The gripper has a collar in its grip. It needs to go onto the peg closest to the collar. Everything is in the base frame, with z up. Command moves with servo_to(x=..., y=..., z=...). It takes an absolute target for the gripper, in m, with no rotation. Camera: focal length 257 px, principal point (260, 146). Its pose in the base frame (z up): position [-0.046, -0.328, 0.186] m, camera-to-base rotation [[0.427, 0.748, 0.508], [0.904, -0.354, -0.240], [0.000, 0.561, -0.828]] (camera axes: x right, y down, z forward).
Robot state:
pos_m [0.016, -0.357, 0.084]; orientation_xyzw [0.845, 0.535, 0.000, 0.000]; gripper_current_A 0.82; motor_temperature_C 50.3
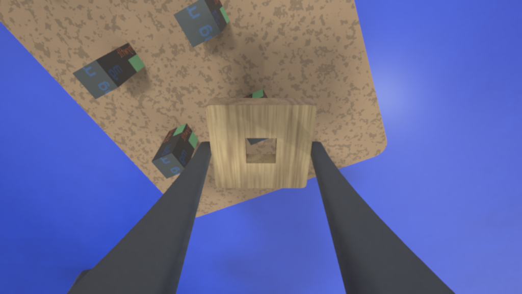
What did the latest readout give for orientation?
[0.845, 0.535, 0.000, 0.000]

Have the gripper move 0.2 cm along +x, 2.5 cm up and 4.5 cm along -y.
servo_to(x=0.018, y=-0.402, z=0.109)
